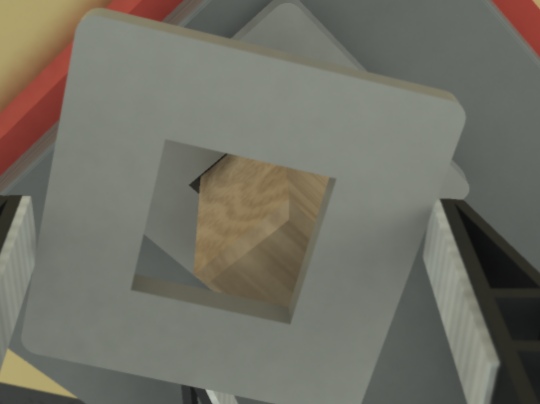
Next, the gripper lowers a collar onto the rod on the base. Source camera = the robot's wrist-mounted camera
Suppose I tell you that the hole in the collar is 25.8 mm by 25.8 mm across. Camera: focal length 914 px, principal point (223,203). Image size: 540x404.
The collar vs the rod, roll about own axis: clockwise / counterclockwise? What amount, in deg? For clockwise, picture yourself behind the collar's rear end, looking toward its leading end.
32° counterclockwise
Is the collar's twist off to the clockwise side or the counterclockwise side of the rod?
counterclockwise
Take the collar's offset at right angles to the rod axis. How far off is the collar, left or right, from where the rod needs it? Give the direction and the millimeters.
8.6 mm left
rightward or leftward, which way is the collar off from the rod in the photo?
leftward
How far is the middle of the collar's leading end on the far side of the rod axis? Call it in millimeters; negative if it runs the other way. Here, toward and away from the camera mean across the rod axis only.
-17.5
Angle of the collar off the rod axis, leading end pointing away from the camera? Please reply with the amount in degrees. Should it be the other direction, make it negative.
+8
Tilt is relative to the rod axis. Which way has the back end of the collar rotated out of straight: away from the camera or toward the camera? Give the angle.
Toward the camera, 8°
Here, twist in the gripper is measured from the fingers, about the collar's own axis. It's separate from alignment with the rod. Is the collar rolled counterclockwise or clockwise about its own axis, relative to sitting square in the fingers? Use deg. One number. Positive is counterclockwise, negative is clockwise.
-13
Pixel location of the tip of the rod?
(284,283)
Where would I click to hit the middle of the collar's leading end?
(230,221)
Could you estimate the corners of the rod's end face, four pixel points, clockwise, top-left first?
(209,281), (288,220), (360,284), (281,341)
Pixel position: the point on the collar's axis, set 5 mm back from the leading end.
(230,235)
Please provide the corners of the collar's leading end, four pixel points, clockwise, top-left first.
(84,3), (463,94), (351,401), (25,332)
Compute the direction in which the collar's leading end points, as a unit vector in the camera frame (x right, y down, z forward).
[0.01, -0.41, 0.91]
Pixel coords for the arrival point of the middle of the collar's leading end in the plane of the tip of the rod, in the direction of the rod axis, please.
(231,198)
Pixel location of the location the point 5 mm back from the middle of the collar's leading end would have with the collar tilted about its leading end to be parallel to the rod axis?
(230,238)
